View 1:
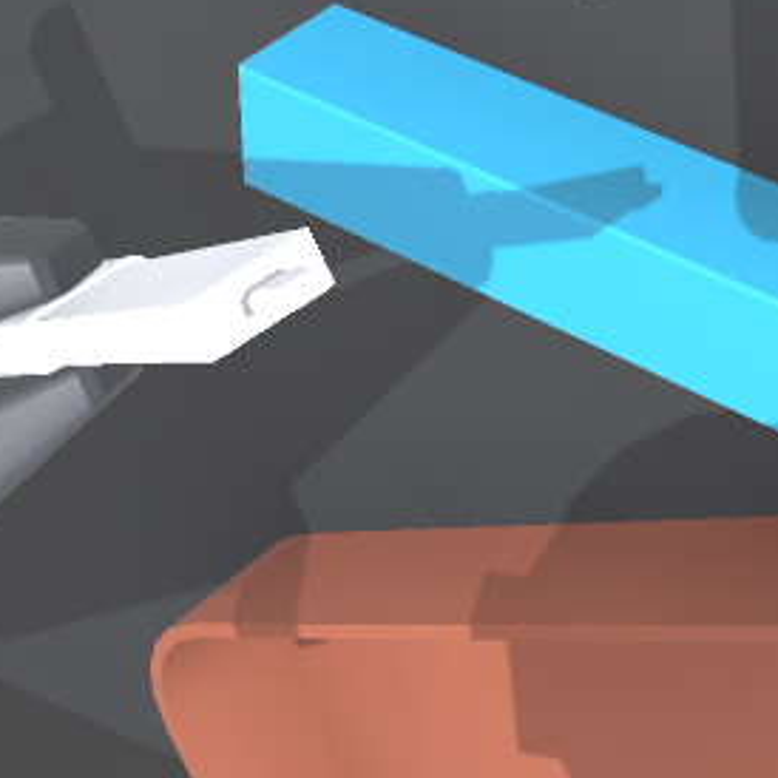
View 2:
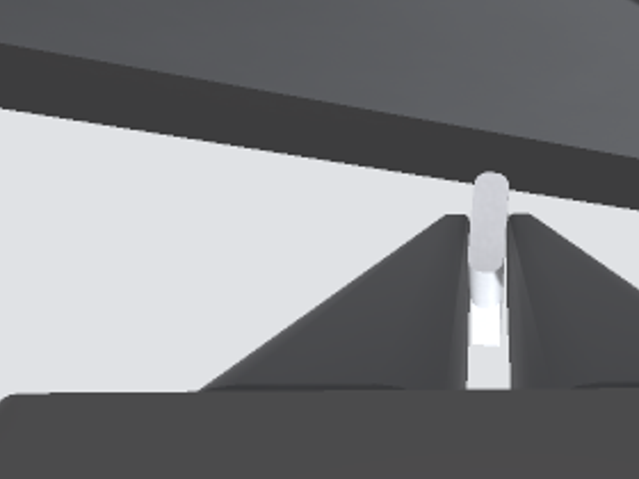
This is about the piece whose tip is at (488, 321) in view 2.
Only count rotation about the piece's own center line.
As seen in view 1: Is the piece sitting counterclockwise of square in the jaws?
yes

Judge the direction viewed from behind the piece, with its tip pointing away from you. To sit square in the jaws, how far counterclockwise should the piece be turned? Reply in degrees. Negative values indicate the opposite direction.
5

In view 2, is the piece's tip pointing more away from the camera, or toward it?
away
